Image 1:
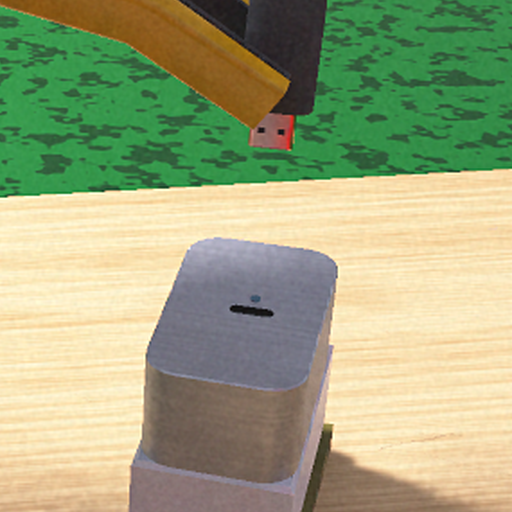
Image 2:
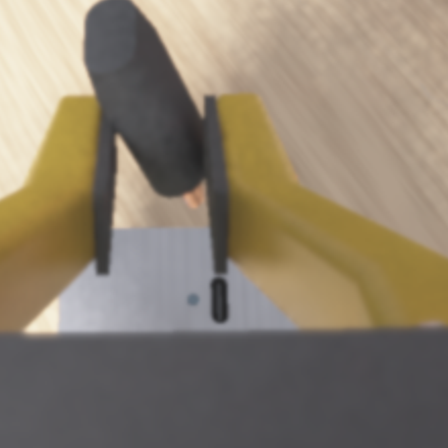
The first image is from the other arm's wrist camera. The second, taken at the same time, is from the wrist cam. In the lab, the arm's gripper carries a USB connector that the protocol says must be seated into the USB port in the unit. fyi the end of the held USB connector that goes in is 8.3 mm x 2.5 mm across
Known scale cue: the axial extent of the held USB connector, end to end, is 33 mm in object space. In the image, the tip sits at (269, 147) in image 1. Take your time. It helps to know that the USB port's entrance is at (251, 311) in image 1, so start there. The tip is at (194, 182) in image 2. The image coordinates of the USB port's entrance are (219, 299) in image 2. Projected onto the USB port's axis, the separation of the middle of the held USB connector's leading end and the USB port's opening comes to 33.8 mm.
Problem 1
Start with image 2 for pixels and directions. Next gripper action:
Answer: Swing the USB connector's back end 18.0 degrees right and 2.1 degrees away from the camera, pivoting on its tip. Shift the USB connector 5 mm right. Then guide it straight in.
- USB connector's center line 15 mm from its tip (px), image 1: (279, 66)
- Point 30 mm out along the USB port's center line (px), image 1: (263, 177)
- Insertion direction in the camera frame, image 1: [0.06, 0.79, 0.61]
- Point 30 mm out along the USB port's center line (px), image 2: (227, 197)
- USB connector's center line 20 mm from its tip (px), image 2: (146, 97)
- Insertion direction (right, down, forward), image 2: [0.03, 0.59, 0.80]
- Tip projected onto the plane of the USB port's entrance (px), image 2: (190, 300)
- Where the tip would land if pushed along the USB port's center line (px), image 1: (255, 298)
